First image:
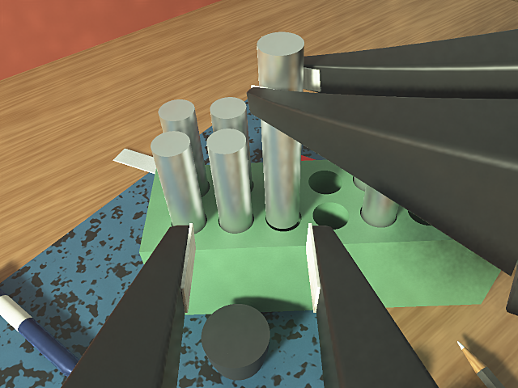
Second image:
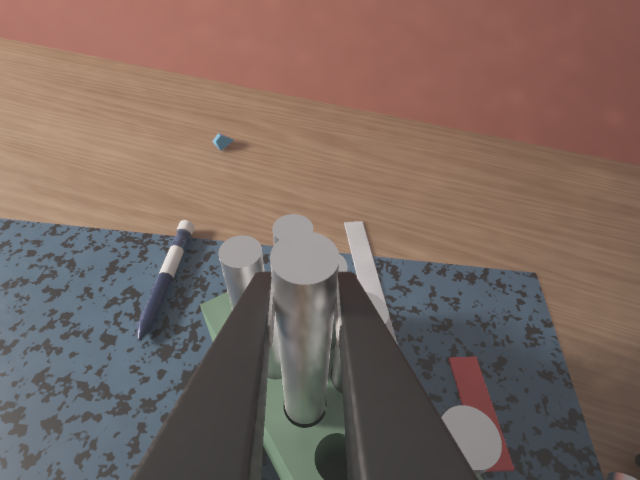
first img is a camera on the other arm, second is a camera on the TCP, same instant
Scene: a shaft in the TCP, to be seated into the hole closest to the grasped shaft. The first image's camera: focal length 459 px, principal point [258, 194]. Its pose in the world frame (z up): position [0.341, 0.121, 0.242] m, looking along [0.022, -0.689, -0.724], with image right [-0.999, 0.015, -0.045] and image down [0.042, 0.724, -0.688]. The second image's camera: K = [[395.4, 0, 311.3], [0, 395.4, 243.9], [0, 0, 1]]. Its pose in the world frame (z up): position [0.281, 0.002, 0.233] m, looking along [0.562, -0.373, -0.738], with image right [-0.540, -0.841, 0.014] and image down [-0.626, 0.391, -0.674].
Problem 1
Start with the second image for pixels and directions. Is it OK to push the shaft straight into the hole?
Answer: Yes. It's lined up and straight, so guide it straight in.
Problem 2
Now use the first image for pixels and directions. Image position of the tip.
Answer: [282, 215]
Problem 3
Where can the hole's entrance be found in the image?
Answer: [283, 217]
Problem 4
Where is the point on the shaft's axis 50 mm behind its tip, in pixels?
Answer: [281, 140]
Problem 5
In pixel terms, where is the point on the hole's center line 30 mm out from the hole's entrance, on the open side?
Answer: [283, 175]
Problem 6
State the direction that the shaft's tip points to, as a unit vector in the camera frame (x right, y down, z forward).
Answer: [0.05, 0.69, 0.73]
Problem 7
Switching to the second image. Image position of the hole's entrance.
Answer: [305, 405]
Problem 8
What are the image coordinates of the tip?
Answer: [304, 403]
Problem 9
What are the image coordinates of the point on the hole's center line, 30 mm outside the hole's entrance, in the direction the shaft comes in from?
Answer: [305, 374]
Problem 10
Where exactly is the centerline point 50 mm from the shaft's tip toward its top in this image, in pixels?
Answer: [304, 346]
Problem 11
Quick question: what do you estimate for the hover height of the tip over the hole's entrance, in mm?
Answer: 1.2 mm
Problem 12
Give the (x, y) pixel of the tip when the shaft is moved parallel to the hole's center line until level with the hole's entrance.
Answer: [304, 404]
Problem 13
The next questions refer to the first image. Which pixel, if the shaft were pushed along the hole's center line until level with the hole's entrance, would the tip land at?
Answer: [282, 217]
